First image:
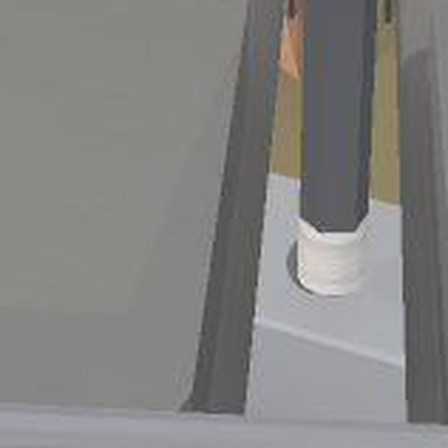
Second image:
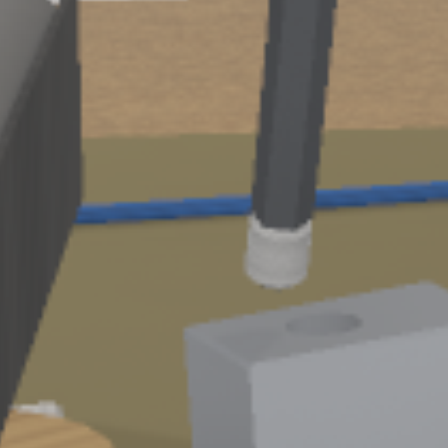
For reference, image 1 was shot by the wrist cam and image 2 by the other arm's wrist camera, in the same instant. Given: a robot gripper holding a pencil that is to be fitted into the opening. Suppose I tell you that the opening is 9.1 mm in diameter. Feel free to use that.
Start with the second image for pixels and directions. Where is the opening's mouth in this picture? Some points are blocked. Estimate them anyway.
[323, 324]
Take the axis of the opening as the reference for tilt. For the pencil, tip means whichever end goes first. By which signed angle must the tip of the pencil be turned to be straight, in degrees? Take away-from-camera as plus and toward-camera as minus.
-20°
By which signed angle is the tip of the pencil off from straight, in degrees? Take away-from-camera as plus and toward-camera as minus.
+20°
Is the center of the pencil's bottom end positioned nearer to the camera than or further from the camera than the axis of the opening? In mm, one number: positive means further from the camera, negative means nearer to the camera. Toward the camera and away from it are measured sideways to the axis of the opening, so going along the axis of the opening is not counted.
3.6
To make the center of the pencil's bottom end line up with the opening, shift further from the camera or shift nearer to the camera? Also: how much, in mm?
3.6 mm nearer
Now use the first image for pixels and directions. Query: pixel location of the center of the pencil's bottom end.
[331, 281]
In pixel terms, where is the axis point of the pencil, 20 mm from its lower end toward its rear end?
[336, 122]
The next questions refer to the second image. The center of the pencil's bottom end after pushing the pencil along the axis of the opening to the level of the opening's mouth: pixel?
[278, 318]
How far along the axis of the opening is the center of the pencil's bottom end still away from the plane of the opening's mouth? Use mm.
5.1 mm
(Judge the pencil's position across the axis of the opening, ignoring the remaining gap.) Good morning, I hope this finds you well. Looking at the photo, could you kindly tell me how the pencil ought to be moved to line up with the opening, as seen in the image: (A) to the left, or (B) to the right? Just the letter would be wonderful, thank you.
B
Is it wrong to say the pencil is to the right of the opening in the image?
Yes
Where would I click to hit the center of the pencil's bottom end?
[275, 276]
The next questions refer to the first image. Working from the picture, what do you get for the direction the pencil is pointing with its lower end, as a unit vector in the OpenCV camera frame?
[-0.01, 0.90, 0.43]
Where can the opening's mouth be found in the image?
[326, 260]
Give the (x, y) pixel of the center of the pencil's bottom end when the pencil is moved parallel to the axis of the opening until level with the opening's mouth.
[336, 307]
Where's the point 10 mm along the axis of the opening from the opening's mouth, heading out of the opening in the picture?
[314, 207]
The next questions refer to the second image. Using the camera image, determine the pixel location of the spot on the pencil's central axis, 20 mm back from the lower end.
[290, 130]
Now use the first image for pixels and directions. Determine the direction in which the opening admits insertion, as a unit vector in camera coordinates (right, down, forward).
[0.15, 0.70, 0.70]
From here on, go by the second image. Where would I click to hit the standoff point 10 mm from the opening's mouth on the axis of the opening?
[318, 240]
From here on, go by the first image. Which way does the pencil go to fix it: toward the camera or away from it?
Away from the camera, 6.4 mm.
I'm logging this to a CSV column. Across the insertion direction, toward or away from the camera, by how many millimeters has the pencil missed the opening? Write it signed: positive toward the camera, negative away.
6.4
